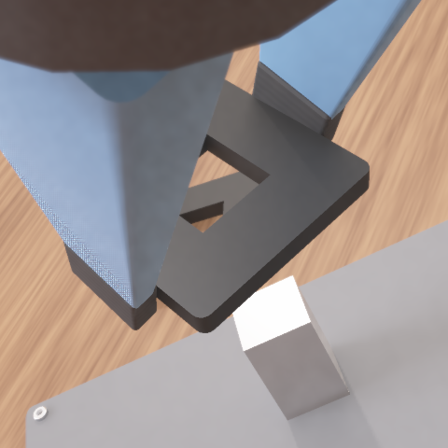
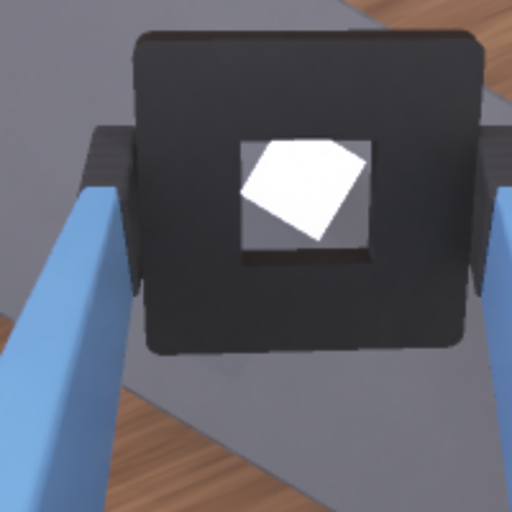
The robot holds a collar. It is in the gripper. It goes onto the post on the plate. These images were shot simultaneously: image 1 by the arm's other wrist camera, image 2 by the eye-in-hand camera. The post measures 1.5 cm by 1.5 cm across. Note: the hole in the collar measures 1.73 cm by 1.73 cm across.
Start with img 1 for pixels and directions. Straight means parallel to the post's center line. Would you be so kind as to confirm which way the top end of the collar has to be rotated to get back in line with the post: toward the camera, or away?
Away
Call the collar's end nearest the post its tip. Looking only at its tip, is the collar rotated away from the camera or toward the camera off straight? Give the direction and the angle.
Away from the camera, 17°
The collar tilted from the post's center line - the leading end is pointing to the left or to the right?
left
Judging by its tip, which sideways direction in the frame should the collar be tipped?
Right
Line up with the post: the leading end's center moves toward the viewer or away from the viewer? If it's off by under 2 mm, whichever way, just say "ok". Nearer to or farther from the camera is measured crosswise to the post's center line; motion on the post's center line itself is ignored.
ok
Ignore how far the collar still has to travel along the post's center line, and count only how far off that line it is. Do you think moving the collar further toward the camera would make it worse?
Yes
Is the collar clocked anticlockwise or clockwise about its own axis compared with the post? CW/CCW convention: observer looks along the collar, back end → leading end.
anticlockwise
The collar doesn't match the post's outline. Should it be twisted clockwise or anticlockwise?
clockwise
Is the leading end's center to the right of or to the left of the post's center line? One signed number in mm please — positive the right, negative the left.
1
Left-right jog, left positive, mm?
1 mm
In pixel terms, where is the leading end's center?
(207, 198)
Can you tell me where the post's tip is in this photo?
(268, 312)
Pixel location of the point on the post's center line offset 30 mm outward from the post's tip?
(210, 212)
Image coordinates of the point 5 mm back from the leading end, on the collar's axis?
(203, 181)
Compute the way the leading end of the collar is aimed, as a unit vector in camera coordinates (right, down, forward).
[0.19, 0.61, 0.77]
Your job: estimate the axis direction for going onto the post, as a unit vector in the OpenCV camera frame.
[0.46, 0.69, 0.56]
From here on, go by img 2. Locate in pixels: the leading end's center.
(305, 189)
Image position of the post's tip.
(302, 177)
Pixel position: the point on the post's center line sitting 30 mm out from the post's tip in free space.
(302, 182)
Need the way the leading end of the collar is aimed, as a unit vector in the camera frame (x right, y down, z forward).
[-0.08, -0.38, 0.92]
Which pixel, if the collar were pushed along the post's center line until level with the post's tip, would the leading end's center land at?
(305, 183)
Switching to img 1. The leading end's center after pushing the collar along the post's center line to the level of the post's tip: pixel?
(273, 312)
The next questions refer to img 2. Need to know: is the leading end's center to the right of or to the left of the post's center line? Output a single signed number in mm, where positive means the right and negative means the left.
0
